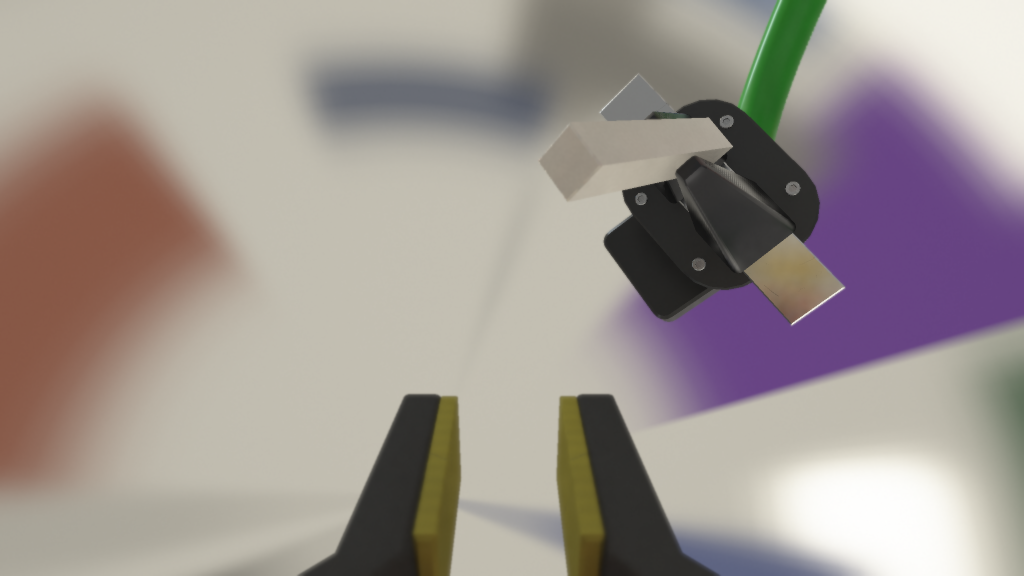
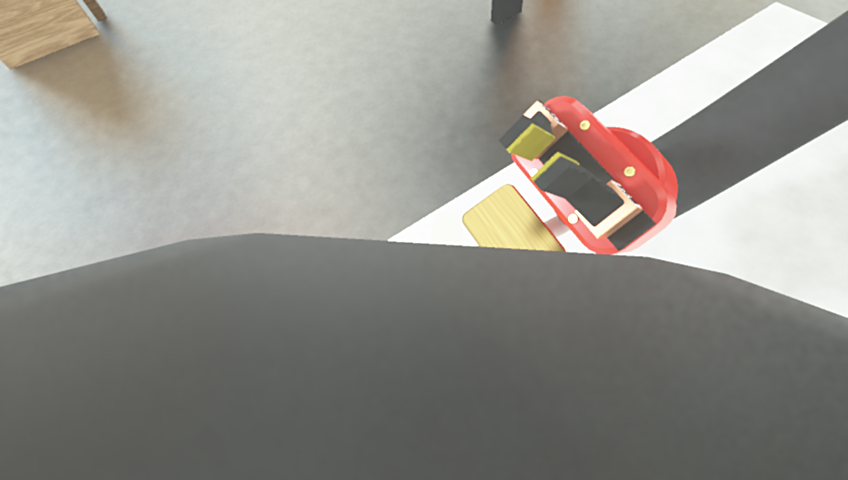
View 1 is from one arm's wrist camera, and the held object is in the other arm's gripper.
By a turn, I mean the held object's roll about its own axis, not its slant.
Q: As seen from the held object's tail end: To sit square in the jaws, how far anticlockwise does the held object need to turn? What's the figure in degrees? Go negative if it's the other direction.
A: -4.2
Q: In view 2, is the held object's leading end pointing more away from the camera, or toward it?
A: away
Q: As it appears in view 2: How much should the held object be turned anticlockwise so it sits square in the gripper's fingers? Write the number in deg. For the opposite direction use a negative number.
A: -4.2
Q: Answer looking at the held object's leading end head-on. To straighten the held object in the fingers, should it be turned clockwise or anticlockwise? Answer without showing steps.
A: anticlockwise
